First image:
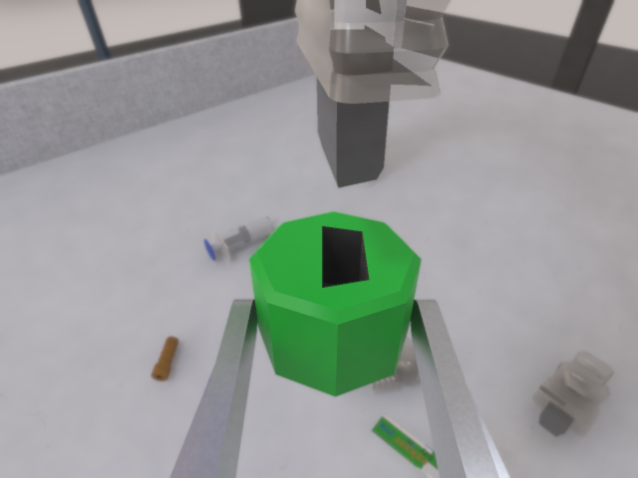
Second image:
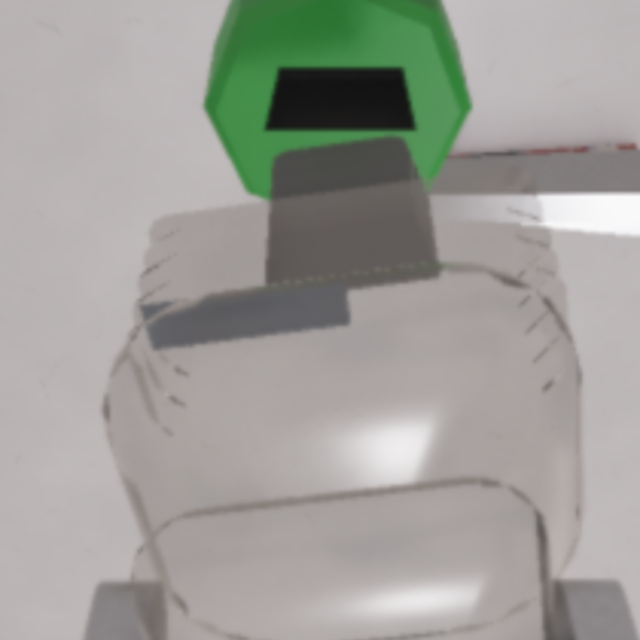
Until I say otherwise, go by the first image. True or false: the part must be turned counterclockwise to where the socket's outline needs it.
False
